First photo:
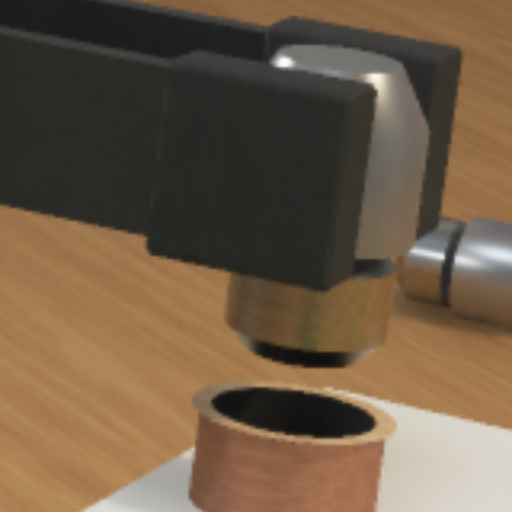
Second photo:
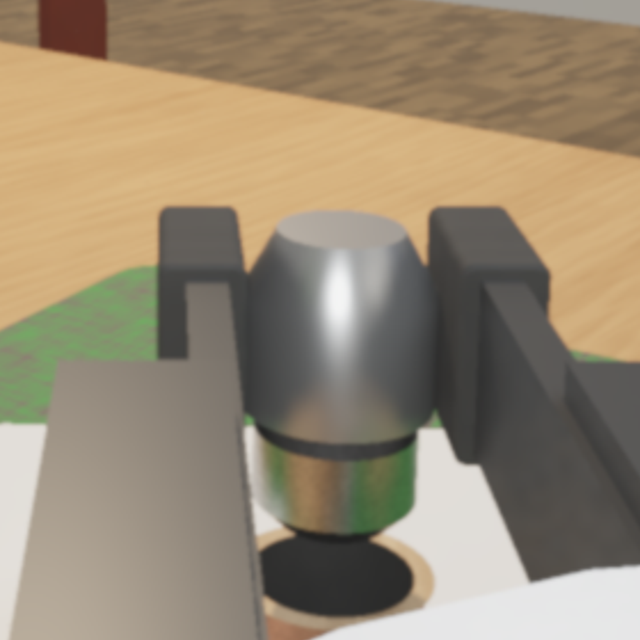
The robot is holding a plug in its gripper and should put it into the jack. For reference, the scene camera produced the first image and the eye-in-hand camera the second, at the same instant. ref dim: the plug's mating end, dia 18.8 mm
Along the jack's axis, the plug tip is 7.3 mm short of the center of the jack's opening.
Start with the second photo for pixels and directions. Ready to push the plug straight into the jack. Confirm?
Yes. It's lined up and straight, so push it straight in.
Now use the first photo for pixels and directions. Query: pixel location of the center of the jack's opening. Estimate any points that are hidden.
(294, 412)
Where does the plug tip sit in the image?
(302, 351)
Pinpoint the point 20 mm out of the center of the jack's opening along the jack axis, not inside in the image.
(316, 244)
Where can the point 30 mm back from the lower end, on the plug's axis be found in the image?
(336, 96)
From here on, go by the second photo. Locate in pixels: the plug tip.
(332, 515)
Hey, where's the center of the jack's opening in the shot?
(331, 573)
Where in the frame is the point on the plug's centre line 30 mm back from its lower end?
(340, 265)
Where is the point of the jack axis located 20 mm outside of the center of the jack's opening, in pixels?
(335, 411)
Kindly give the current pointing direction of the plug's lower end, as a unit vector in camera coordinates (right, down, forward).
[0.00, 0.98, 0.21]
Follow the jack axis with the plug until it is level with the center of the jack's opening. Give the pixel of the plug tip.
(331, 573)
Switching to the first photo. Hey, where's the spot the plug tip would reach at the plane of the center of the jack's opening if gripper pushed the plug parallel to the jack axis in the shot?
(294, 412)
